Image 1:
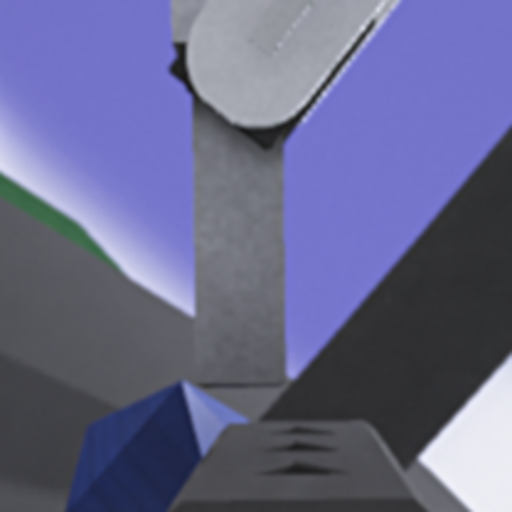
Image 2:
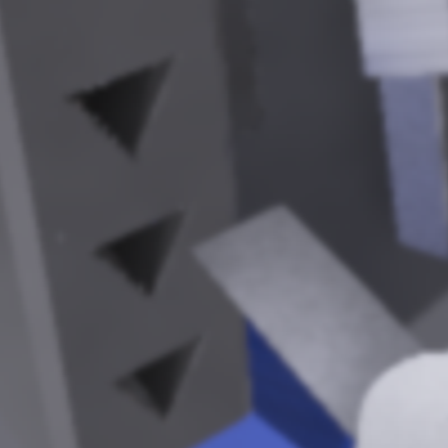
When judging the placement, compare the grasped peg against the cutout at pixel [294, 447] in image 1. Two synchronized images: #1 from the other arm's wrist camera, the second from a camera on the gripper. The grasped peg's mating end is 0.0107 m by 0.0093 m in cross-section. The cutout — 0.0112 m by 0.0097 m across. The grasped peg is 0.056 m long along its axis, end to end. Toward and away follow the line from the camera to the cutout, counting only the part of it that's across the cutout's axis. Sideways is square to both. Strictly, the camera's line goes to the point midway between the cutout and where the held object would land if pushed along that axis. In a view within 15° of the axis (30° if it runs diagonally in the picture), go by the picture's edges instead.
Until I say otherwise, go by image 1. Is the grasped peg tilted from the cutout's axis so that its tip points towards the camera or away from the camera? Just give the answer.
Towards

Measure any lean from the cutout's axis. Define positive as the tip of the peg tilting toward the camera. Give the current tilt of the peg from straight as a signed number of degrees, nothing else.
4.2

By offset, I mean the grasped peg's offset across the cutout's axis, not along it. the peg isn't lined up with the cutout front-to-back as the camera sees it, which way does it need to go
back, away from the camera

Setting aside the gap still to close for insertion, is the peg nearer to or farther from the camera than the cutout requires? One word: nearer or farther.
nearer
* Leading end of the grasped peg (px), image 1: (242, 387)
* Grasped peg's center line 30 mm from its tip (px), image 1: (238, 138)
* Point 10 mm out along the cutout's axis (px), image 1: (293, 367)
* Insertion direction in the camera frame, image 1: [0.01, 1.00, 0.08]
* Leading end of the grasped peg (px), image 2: (235, 245)
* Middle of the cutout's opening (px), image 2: (146, 252)
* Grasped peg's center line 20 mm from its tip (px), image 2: (352, 374)
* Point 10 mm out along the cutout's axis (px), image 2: (195, 306)
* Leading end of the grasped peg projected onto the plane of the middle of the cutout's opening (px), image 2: (197, 207)
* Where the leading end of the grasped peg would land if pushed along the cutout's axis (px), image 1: (243, 451)
